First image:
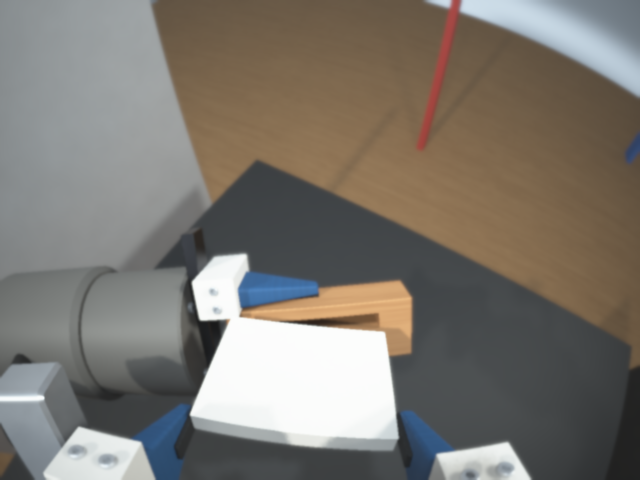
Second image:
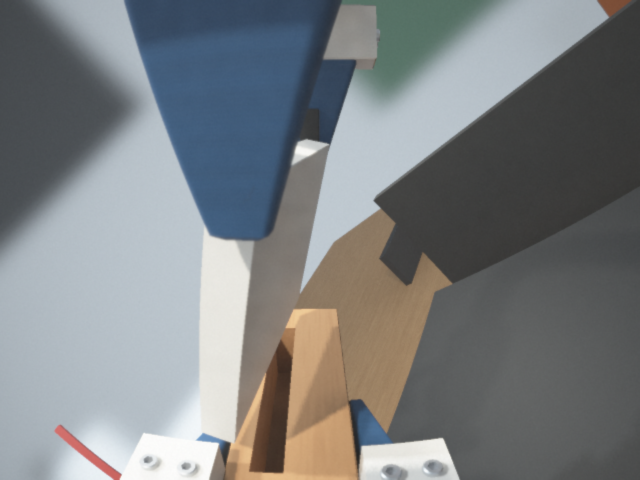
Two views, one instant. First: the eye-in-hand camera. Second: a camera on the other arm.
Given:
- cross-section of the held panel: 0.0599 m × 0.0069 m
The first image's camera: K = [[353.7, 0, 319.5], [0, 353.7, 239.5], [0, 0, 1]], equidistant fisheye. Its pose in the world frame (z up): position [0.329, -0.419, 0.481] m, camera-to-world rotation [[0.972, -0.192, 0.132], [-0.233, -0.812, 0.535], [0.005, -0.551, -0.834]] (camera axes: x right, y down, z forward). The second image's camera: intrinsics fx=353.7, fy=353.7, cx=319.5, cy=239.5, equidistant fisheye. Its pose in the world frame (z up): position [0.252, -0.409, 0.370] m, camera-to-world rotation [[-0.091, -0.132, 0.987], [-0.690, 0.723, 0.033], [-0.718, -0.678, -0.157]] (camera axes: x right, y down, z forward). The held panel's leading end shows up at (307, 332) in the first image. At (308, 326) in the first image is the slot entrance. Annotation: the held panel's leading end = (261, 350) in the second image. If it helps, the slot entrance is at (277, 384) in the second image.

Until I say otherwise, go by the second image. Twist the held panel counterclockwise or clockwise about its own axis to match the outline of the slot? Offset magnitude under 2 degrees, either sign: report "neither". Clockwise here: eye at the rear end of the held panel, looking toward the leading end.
Counterclockwise

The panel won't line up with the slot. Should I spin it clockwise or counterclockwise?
Spin it 10° counterclockwise.

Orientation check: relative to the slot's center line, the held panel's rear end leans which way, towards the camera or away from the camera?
Towards

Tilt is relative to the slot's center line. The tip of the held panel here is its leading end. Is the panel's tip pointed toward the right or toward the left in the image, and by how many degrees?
Toward the left, 10°

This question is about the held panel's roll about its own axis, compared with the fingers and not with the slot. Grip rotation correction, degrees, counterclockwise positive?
+3°

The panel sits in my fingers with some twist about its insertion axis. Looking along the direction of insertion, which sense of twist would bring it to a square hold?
Counterclockwise

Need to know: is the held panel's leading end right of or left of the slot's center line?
Left

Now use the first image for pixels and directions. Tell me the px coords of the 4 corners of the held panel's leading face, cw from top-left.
(232, 316), (384, 332), (381, 345), (233, 329)

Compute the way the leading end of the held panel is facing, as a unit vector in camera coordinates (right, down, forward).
[0.06, -0.41, 0.91]

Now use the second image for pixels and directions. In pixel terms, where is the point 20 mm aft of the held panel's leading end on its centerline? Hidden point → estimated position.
(271, 283)

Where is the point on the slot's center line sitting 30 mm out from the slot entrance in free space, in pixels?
(270, 284)

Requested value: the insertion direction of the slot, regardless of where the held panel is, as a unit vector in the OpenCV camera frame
[0.00, 0.96, 0.29]

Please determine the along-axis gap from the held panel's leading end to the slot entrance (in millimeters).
11.5

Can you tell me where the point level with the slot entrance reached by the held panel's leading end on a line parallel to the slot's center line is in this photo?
(265, 384)

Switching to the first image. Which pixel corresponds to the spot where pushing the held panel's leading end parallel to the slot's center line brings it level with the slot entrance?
(307, 319)

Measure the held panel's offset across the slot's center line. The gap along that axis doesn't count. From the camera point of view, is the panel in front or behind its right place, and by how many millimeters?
In front, 3.3 mm
